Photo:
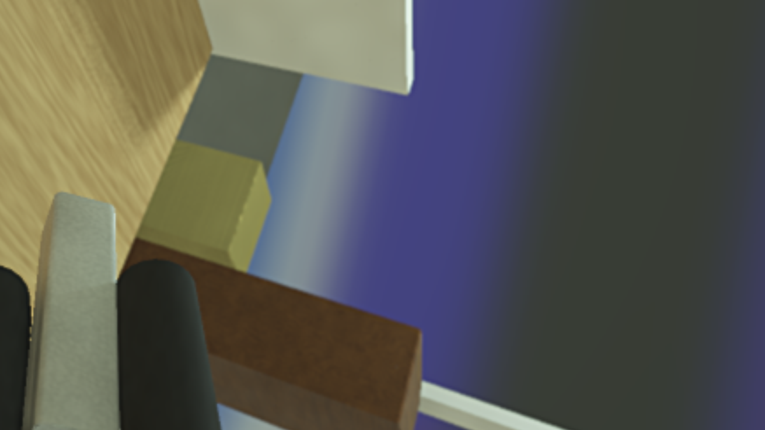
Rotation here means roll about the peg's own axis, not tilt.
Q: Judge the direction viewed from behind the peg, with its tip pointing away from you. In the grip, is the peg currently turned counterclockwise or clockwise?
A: clockwise
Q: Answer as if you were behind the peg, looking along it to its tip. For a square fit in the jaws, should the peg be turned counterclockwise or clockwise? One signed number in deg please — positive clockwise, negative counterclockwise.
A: -18
